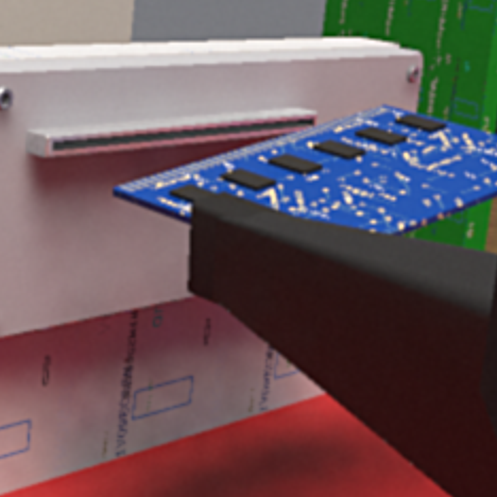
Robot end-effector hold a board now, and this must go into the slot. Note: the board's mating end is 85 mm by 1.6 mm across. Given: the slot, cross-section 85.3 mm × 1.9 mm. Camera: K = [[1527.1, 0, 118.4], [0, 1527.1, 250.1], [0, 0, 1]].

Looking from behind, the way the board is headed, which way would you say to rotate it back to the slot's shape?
Clockwise.

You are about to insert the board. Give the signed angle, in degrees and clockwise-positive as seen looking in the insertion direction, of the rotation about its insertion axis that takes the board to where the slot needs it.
+8.4°

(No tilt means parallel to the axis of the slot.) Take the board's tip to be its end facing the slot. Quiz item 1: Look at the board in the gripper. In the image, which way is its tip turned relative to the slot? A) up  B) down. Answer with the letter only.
A

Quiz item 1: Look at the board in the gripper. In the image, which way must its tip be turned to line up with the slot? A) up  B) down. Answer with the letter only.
B

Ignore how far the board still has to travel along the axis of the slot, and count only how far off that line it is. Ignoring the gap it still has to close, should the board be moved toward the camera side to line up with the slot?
Yes

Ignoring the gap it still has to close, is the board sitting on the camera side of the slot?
No

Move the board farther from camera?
No
